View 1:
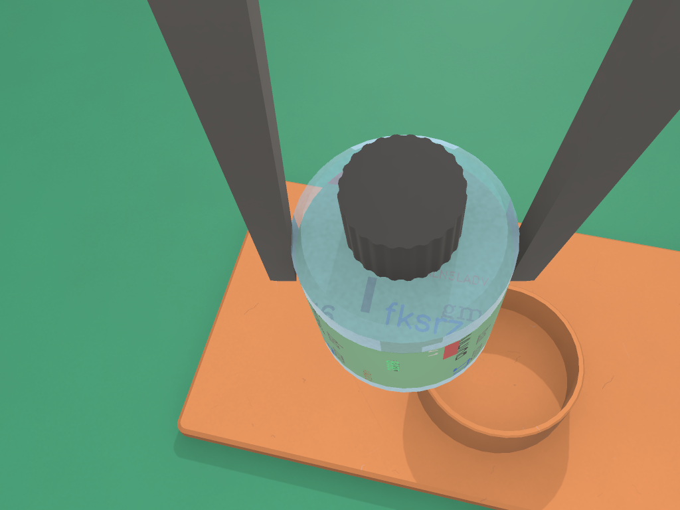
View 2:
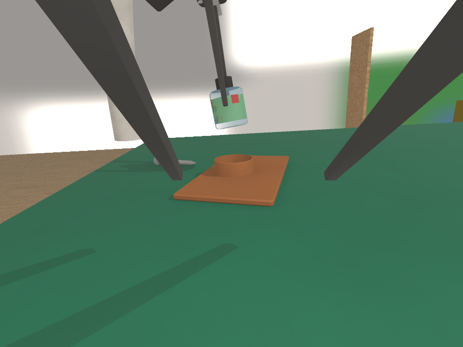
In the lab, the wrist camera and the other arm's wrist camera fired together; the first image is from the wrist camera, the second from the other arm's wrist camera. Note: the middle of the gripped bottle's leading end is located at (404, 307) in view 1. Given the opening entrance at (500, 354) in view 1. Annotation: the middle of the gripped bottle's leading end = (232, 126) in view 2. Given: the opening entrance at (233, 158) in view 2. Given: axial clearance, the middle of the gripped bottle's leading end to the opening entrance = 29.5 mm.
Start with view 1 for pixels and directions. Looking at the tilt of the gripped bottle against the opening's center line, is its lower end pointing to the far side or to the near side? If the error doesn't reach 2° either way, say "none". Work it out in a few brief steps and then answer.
If it were straight, the gripped bottle would be seen about 27° from end-on
It's seen about 18° from end-on
Its upper end leans 27 - 18 = 9° to the near side, so its lower end points to the far side
Answer: Far side
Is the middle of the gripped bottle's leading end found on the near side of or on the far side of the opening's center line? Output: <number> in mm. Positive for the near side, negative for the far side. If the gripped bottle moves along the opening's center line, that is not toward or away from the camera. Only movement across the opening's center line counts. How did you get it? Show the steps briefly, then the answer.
View 1: lower end at (404, 307), opening at (500, 354)
View 2: lower end at (232, 126), opening at (233, 158)
Let g be the gap along the axis, d the offset away from view 1's camera, and s the offset to the right in view 1
s ≈ -23.0 mm
In view 1 it looks 0.5 mm out along the axis: 0.43 g + 0.89 d + 0.14 s = 0.5
In view 2 it looks 34.4 mm out along the axis: 0.97 g - 0.09 d - 0.21 s = 34.4
Solving: g = 29.5 mm, d = -10.1 mm
Answer: 10.1
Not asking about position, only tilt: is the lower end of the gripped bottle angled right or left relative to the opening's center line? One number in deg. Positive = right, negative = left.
1
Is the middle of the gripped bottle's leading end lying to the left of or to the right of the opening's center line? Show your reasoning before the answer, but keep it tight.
Lower end at (404, 307), opening at (500, 354)
Gap along the axis ≈ 29.5 mm
Pushed straight in, it lands at (398, 362)
Its miss has a component of 96.4 px left
Scale that way ≈ 4.19 px/mm
Offset = 96.4 / 4.19 = 23.0 mm
Answer: Left
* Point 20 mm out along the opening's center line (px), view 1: (516, 319)
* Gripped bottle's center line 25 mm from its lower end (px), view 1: (403, 261)
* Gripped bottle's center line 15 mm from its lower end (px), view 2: (229, 112)
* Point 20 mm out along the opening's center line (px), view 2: (232, 138)
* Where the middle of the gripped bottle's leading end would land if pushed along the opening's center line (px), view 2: (233, 153)
